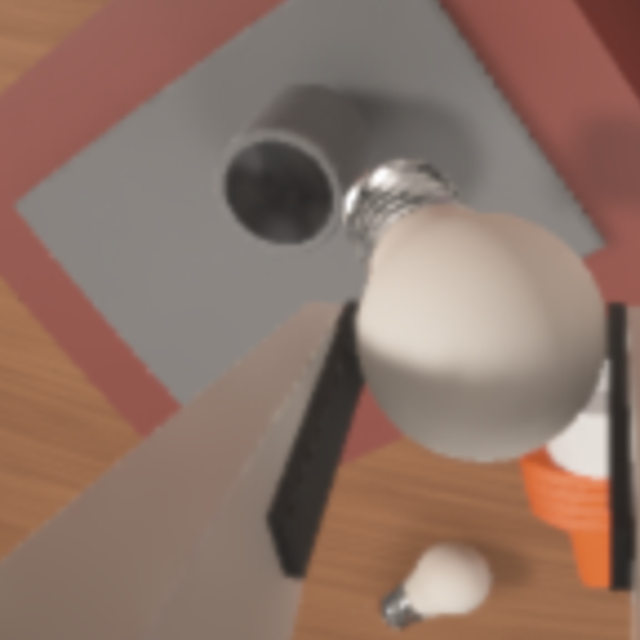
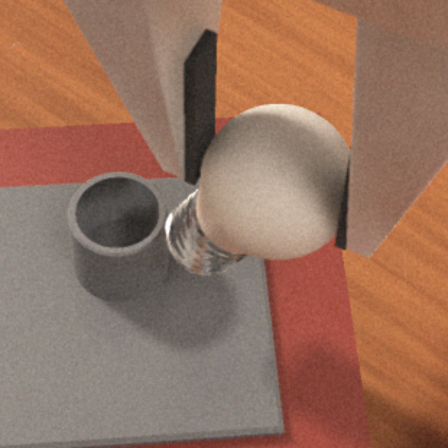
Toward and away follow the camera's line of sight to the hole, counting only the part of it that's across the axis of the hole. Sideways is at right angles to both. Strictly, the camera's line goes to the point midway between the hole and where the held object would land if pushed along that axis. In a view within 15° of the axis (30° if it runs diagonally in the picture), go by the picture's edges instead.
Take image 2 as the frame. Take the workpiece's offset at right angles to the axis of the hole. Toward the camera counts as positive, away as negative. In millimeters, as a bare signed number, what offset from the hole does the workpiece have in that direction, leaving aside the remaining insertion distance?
7.9
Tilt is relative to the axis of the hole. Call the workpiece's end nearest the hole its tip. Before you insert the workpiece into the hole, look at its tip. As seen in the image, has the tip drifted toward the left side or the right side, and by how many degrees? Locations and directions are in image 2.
The left side, 22 degrees
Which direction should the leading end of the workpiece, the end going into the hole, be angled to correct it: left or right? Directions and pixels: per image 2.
right
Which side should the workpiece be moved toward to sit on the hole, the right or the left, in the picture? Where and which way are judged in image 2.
left
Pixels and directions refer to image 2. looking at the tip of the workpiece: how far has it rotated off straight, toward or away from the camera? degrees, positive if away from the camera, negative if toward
+14°
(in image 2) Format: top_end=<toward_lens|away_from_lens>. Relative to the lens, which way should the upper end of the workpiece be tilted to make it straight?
top_end=away_from_lens
